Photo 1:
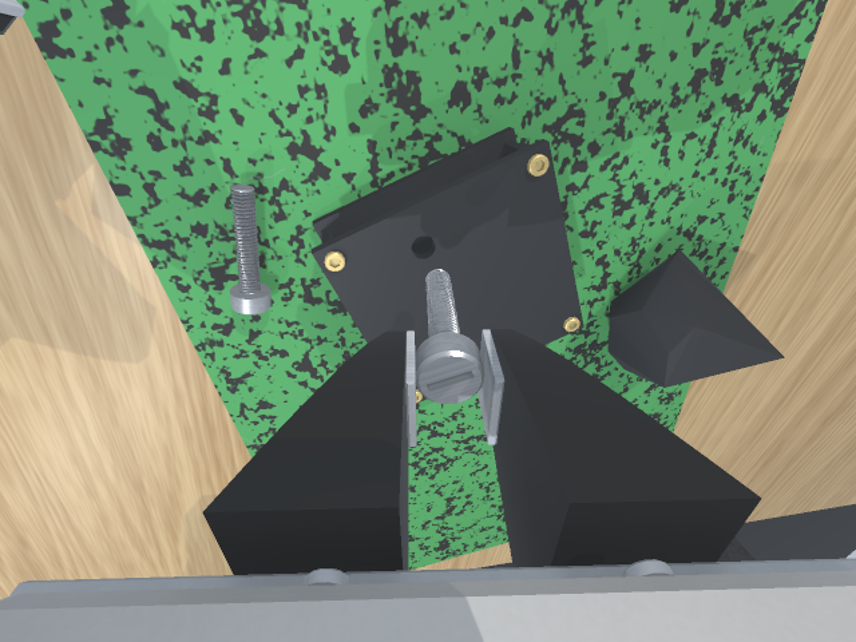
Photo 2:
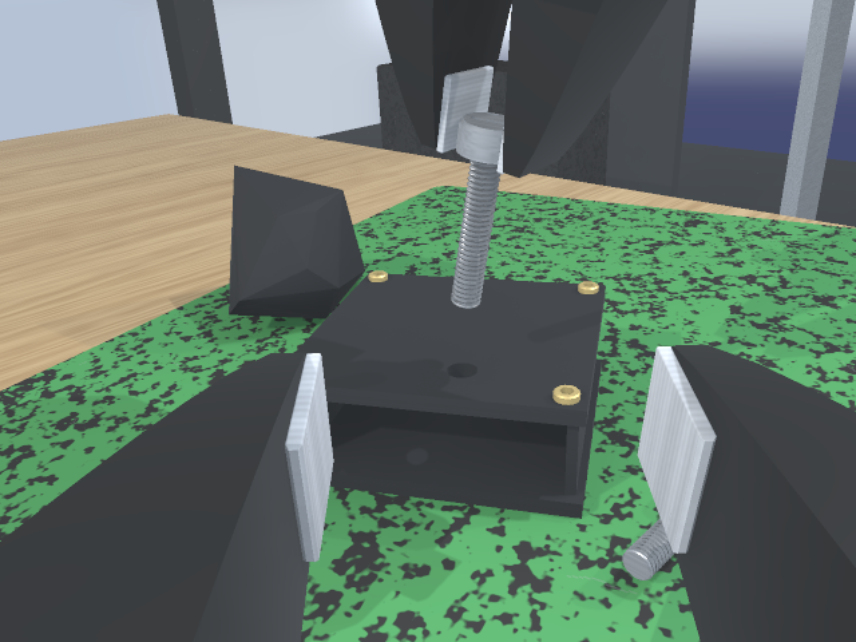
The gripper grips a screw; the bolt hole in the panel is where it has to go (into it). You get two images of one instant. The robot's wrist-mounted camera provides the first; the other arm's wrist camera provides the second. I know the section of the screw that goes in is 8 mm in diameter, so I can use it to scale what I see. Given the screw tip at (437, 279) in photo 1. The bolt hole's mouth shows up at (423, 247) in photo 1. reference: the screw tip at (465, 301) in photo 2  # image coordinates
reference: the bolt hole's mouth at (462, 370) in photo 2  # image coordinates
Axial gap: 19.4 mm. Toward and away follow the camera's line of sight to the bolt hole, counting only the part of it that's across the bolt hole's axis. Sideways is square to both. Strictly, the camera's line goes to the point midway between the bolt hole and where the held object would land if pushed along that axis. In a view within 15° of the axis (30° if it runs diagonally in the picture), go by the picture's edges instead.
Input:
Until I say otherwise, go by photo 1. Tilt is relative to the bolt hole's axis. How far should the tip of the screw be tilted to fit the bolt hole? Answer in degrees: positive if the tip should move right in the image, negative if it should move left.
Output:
-10°
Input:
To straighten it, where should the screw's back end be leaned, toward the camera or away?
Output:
It should be leaned away from the camera.
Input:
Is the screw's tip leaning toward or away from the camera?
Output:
It's leaning away from the camera.
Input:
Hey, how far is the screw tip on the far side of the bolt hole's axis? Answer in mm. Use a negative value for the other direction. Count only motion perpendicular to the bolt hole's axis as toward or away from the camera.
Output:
2.7
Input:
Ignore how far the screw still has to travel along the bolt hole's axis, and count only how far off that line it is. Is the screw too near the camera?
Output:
No
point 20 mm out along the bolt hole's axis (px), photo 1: (437, 272)
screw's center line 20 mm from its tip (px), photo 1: (441, 312)
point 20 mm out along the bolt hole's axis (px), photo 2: (459, 303)
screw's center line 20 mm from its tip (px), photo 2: (475, 232)
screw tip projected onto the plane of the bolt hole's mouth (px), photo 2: (467, 365)
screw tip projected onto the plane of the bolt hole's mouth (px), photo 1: (424, 255)
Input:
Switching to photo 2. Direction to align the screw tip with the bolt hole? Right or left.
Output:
left
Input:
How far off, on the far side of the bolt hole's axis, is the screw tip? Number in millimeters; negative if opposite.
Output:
2.6
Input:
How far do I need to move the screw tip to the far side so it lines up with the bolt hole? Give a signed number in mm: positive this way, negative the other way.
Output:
-2.6
